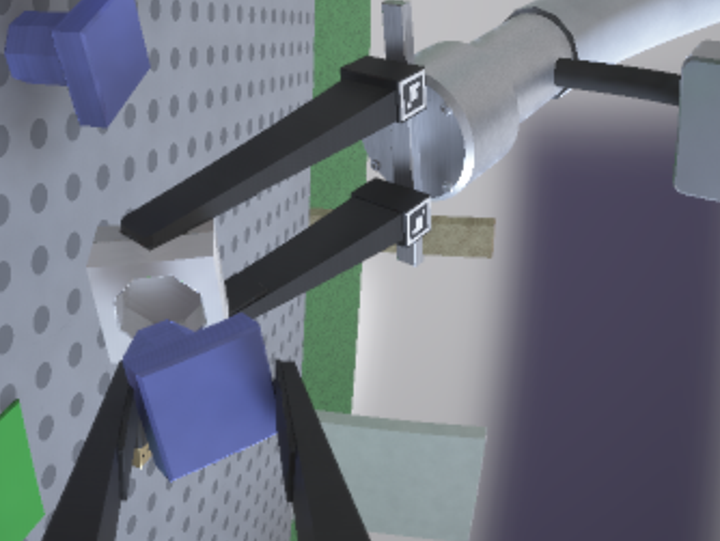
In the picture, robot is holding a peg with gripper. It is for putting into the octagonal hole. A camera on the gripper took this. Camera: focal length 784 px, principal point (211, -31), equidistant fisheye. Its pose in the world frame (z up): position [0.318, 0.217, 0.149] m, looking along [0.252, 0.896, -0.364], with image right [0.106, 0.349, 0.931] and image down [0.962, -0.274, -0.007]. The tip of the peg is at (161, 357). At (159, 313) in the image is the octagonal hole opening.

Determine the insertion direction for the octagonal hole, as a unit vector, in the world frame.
[0.05, 0.93, -0.35]
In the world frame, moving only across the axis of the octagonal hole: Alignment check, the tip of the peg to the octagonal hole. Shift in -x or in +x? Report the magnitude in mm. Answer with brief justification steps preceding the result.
Move right ≈ -1.6 mm, along [0.21, 0.34, 0.92]
Move away from the camera ≈ -7.6 mm, along [0.98, -0.12, -0.18]
x: -1.6 × 0.21 + -7.6 × 0.98 = -7.8 mm
So: -x, 7.8 mm
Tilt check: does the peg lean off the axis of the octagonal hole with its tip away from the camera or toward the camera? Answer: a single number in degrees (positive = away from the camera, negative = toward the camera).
20
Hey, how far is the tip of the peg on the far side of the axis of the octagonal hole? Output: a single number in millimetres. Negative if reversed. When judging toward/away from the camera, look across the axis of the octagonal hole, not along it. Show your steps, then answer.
Tip at (161, 357), octagonal hole at (159, 313)
Gap along the axis ≈ 11.4 mm
Pushed straight in, it lands at (163, 333)
Its miss has a component of 19.7 px away from the camera
Scale that way ≈ 2.6 px/mm
Offset = 19.7 / 2.6 = 7.6 mm
So: 7.6
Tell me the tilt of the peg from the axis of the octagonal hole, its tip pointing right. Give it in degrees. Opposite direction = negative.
-24
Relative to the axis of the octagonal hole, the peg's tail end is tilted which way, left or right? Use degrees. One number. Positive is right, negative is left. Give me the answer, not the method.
24
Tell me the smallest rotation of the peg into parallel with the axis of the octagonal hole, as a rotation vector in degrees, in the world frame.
[27, 3, 13]
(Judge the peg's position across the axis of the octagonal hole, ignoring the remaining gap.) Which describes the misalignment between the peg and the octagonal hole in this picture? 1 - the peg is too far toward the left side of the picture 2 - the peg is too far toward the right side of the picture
2
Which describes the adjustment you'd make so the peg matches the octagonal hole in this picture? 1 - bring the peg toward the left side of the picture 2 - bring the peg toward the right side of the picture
1
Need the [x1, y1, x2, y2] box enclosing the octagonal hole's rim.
[114, 277, 204, 346]
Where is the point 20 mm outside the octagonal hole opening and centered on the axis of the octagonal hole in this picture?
(155, 355)
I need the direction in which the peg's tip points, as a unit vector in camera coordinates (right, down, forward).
[-0.43, 0.09, 0.90]
